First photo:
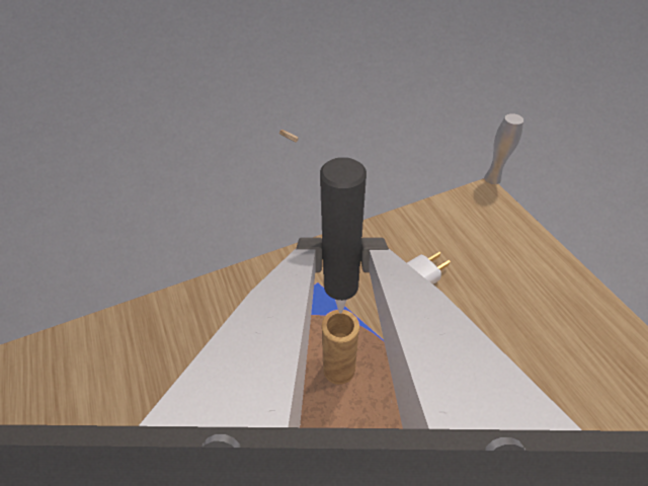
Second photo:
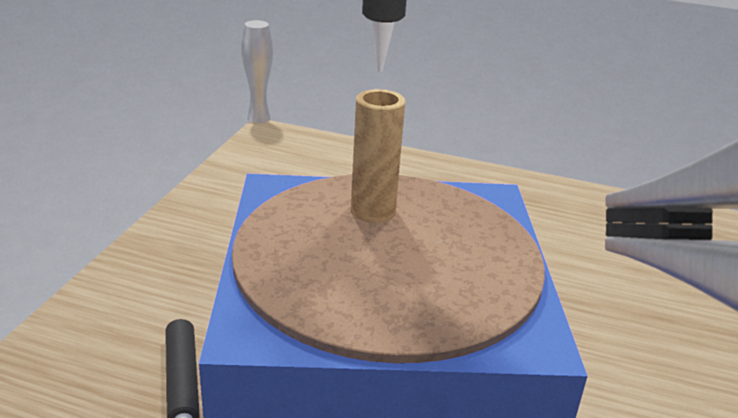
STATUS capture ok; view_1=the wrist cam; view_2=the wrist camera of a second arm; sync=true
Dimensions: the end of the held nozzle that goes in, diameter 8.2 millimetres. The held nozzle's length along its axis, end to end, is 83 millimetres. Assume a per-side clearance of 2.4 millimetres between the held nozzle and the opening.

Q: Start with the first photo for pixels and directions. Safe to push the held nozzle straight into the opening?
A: Yes. It's lined up and straight, so push it straight in.
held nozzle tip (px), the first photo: (340,311)
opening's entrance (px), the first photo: (340,325)
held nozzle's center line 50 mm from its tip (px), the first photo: (341,239)
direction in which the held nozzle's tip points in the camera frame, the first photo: [0.02, 0.65, 0.76]
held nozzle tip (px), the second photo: (380,71)
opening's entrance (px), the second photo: (380,98)
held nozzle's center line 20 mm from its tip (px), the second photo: (383,15)
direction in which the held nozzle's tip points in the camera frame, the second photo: [-0.05, 0.85, 0.53]
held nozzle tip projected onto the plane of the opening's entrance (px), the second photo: (378,97)
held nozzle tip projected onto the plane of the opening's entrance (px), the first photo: (340,322)
